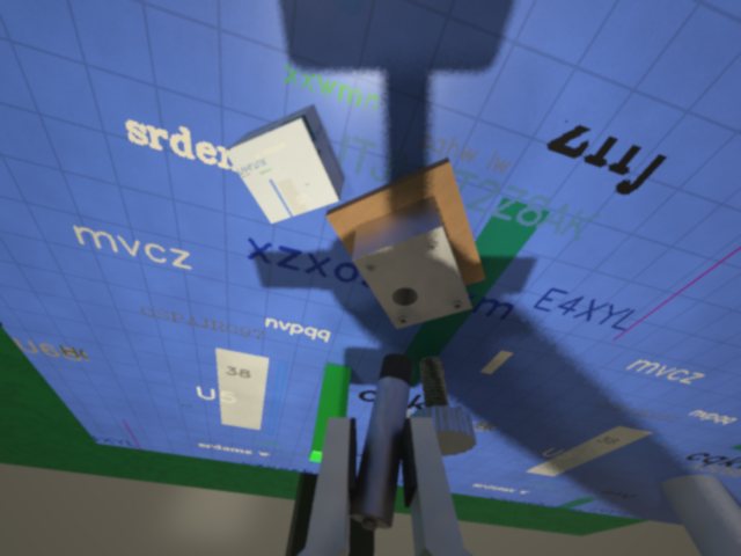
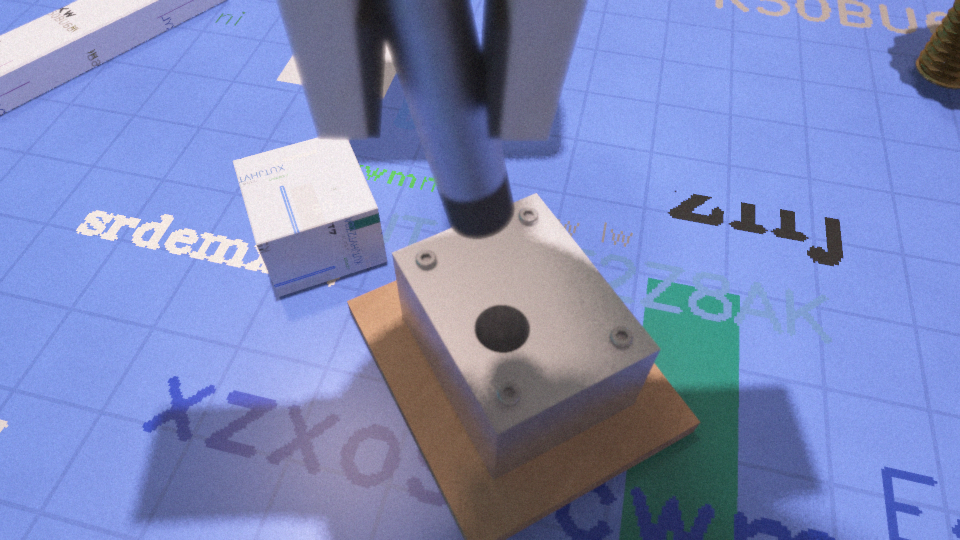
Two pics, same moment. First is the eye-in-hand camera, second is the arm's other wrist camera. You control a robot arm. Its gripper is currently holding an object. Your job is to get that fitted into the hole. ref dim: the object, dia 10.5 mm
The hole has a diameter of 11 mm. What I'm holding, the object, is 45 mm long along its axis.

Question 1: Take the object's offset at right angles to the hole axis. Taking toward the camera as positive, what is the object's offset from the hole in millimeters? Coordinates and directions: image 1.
1.8 mm
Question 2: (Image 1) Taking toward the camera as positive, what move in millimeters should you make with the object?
-1.8 mm
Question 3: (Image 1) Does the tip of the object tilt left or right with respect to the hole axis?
right
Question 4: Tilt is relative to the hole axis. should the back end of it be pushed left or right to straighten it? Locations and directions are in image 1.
right
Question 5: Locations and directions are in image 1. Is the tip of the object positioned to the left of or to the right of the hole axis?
left
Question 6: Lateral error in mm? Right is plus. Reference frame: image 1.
-4.3 mm
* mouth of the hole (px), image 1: [405, 297]
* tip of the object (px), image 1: [398, 362]
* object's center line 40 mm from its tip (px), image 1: [373, 501]
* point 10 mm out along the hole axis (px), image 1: [406, 314]
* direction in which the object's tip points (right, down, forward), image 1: [0.23, -0.63, 0.74]
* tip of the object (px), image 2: [481, 213]
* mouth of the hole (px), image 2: [502, 328]
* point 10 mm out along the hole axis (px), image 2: [504, 300]
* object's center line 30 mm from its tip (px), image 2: [437, 55]
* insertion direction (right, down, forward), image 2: [0.00, 0.58, 0.81]
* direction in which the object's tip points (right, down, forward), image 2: [0.19, 0.56, 0.81]
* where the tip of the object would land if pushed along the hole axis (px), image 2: [479, 323]
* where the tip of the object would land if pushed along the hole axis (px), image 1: [394, 294]
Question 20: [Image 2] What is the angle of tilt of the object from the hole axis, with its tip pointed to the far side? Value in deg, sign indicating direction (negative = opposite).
1
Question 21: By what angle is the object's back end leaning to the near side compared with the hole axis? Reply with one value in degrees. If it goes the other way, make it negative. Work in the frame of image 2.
1
